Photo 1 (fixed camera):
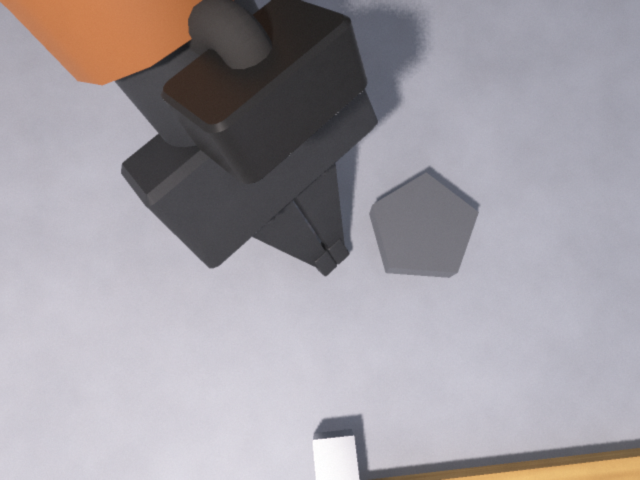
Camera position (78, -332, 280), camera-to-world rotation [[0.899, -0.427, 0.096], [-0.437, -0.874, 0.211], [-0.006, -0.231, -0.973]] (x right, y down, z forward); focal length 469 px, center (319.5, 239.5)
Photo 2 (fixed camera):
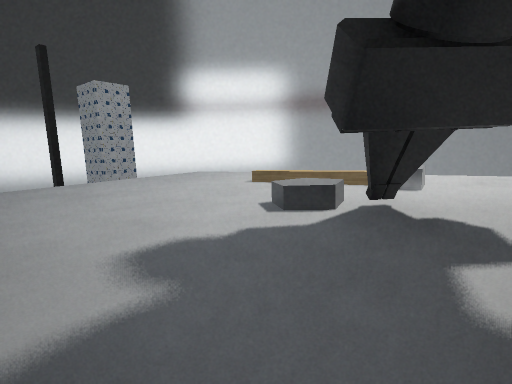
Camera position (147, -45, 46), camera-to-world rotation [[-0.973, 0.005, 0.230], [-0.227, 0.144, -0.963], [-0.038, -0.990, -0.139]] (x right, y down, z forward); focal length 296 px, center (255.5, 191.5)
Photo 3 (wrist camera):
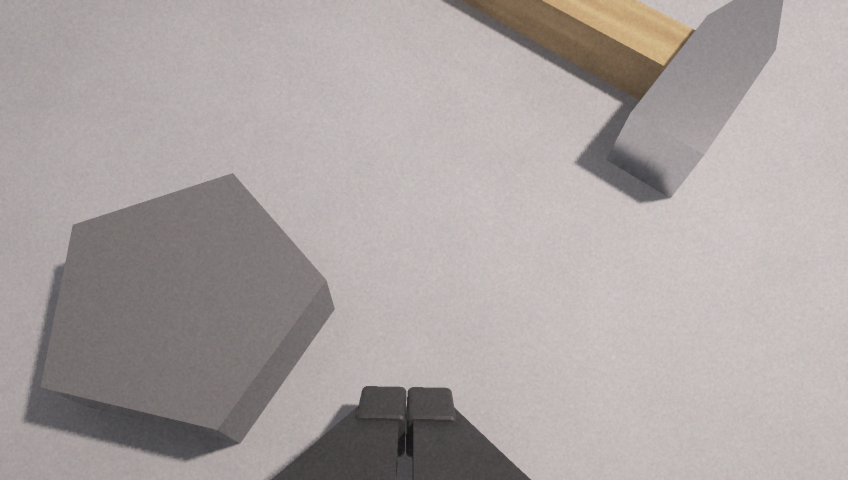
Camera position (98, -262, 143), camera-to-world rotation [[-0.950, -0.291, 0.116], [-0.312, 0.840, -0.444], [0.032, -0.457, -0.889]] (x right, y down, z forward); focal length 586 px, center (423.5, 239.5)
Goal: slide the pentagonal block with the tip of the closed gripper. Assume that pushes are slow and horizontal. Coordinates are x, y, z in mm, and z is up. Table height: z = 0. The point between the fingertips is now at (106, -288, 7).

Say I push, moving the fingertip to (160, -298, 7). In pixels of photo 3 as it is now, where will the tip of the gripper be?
(210, 296)

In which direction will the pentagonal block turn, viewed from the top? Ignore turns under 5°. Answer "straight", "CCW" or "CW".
CCW
